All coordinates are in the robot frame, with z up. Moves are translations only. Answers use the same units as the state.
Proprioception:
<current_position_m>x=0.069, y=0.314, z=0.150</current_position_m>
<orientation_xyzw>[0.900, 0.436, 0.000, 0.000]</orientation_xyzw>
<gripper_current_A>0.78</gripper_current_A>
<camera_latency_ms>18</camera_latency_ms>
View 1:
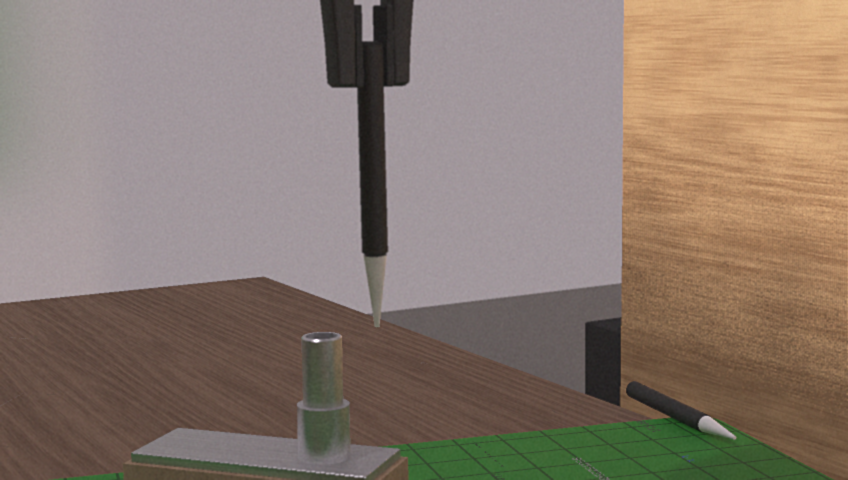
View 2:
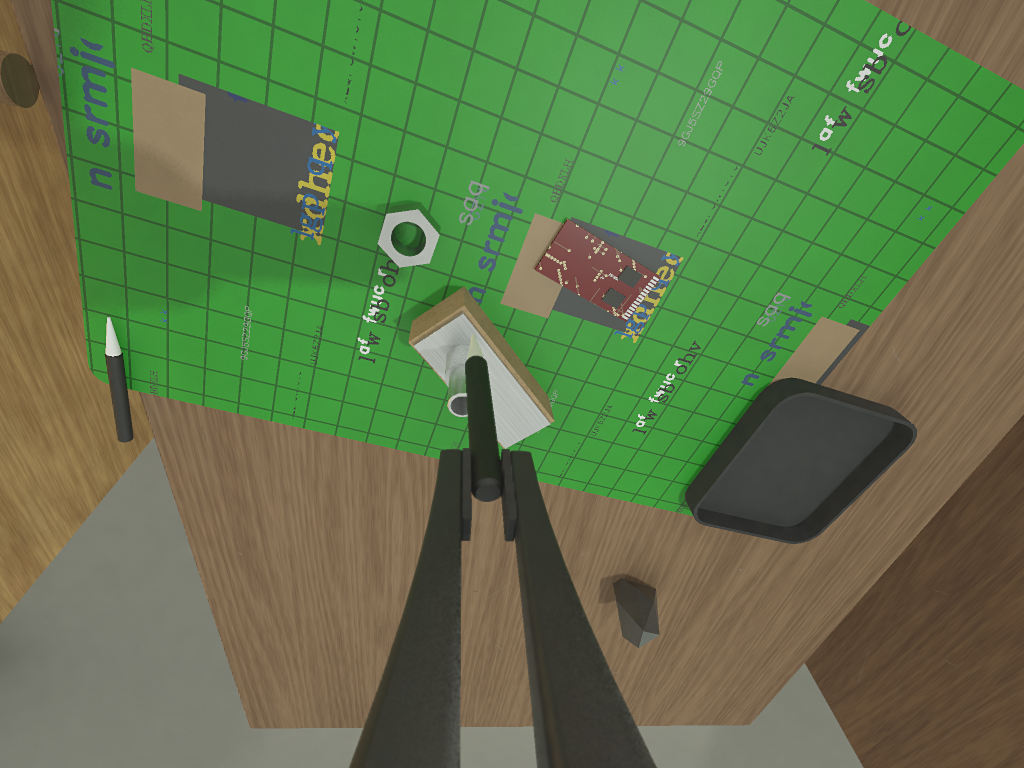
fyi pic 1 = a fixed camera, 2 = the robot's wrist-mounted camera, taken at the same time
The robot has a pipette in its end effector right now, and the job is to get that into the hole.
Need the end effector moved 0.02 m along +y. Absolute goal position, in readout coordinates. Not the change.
x=0.069, y=0.334, z=0.150
